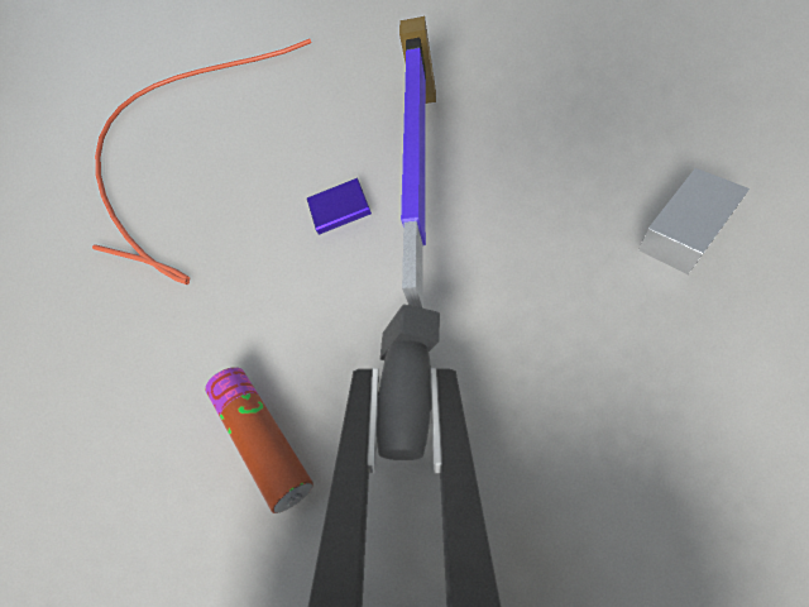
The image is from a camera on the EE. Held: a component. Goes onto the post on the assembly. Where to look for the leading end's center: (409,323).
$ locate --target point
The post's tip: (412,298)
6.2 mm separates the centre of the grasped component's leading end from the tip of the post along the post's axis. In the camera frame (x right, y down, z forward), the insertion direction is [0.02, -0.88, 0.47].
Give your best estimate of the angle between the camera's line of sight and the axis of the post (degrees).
61
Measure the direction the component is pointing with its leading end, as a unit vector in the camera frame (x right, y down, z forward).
[0.07, -0.87, 0.50]
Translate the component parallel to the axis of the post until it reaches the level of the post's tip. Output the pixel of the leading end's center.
(410,305)
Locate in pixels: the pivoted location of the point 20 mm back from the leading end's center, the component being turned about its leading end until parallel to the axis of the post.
(408,384)
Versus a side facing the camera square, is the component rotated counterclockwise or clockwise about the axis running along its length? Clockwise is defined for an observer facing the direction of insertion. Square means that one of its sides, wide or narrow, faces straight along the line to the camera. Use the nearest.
Clockwise
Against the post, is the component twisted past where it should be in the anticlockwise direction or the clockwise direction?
clockwise
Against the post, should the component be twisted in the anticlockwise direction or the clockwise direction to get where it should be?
anticlockwise
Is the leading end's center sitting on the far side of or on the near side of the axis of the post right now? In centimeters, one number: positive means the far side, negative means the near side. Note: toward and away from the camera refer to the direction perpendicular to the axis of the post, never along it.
0.48
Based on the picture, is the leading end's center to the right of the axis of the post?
No
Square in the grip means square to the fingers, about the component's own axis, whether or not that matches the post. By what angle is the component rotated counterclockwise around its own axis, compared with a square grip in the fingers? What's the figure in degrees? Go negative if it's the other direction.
-19
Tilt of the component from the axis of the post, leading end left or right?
Right
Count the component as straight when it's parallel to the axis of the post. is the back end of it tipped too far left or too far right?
left
